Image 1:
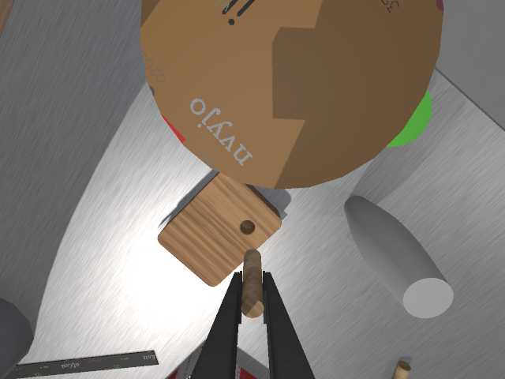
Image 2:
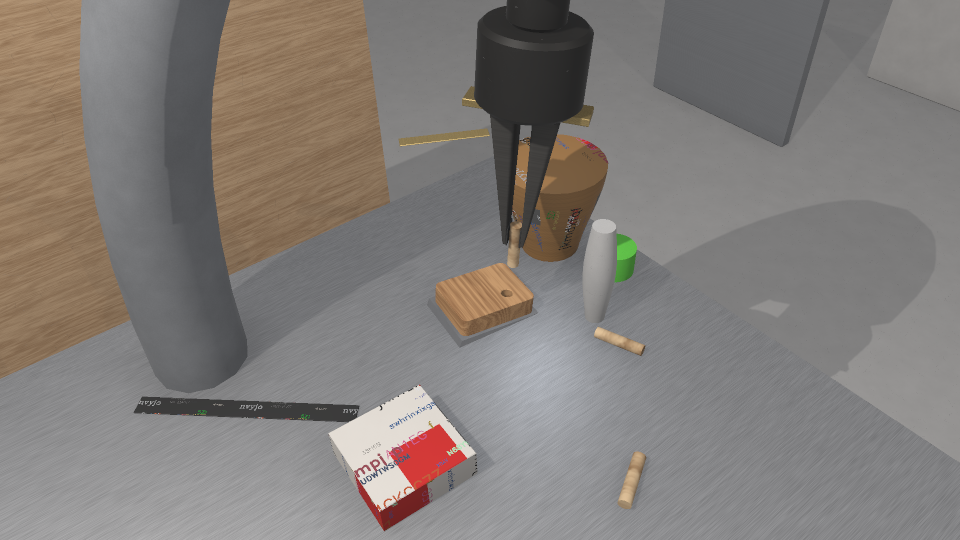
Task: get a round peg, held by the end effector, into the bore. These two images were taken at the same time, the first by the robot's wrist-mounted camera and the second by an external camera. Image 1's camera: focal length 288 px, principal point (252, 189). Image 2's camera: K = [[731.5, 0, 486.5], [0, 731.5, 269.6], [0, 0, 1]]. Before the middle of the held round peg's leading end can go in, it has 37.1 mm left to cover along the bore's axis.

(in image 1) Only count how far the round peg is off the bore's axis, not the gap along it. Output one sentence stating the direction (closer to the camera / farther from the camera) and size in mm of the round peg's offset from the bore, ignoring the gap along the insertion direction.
The round peg is 3.6 mm farther from the camera.
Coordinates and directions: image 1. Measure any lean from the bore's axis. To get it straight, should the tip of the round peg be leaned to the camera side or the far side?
Lean it 4° to the far side.
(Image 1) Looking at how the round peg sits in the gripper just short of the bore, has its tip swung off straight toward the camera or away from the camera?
Its tip has swung 4° toward the camera.
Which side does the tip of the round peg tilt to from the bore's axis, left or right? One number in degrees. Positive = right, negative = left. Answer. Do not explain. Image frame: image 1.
0
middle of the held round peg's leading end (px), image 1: (252, 256)
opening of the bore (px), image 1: (247, 227)
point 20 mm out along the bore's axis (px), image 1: (247, 239)
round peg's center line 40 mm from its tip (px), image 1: (252, 302)
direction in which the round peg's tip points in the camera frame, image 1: [0.00, -0.30, 0.95]
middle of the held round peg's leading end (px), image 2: (512, 264)
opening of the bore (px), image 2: (506, 292)
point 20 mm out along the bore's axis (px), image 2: (508, 275)
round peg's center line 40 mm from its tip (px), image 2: (515, 228)
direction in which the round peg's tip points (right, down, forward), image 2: [-0.04, 0.74, 0.68]
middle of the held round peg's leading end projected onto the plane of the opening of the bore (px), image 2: (509, 296)
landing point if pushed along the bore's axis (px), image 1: (252, 232)
